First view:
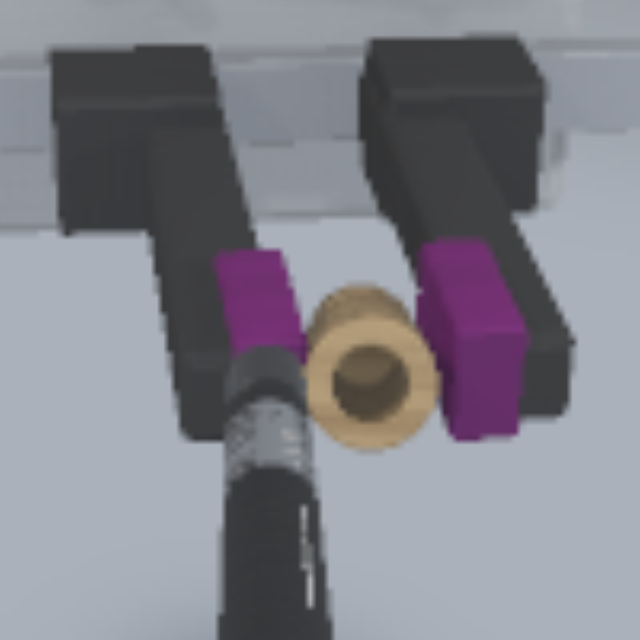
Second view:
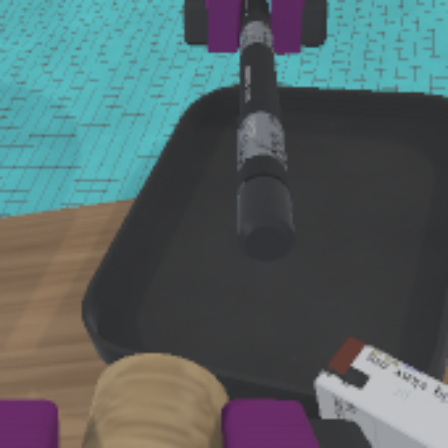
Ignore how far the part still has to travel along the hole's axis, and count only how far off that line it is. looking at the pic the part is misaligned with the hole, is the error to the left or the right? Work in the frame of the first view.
to the left
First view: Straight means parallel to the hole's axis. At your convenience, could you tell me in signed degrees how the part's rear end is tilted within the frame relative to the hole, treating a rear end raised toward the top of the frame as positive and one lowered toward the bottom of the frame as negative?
-9°
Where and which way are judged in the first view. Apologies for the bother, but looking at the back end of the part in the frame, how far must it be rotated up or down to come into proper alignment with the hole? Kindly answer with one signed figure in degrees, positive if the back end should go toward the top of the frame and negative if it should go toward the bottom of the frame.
+9°
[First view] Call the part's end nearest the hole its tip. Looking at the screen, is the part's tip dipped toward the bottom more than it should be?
No
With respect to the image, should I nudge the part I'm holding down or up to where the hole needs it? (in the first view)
down
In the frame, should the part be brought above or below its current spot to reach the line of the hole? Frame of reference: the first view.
Below
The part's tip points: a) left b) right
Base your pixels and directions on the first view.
a
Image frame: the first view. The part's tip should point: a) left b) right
b
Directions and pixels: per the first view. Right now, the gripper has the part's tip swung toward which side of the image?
Left
